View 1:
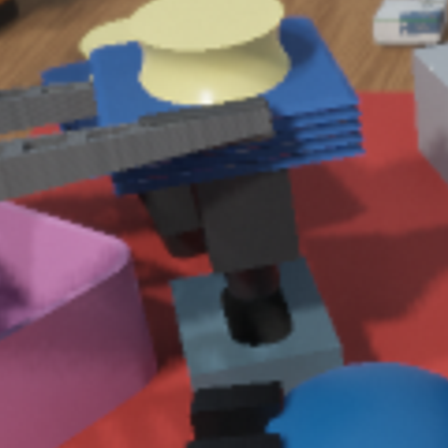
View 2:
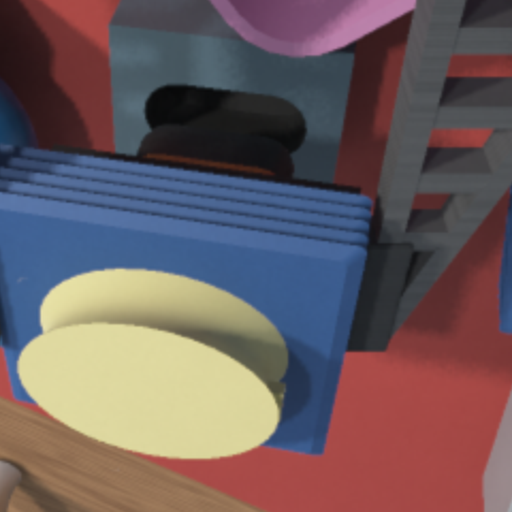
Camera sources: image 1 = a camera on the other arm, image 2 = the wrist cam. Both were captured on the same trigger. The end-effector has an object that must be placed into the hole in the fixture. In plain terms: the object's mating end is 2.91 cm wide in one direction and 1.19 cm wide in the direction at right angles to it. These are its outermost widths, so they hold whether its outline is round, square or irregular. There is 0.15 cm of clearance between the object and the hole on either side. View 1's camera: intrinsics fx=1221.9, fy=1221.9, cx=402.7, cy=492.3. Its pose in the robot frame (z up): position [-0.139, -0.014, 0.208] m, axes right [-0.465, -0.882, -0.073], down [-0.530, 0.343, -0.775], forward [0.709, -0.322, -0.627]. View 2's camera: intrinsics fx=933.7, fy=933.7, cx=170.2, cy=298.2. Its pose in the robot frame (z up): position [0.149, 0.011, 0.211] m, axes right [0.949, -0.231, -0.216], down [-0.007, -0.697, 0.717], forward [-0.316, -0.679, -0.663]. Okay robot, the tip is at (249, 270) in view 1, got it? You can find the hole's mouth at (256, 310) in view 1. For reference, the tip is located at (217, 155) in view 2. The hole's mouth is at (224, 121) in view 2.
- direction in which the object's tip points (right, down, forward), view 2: [0.22, -0.72, 0.66]
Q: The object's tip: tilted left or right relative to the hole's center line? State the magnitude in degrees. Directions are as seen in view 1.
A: 0°
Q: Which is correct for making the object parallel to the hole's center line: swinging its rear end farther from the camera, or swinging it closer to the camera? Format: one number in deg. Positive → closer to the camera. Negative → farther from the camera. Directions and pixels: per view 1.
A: 0
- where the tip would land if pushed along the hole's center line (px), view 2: (227, 122)
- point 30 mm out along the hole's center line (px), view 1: (235, 191)
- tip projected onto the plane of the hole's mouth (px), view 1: (255, 309)
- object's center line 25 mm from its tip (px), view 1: (231, 167)
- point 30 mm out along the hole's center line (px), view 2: (193, 224)
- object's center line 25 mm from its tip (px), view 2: (190, 246)
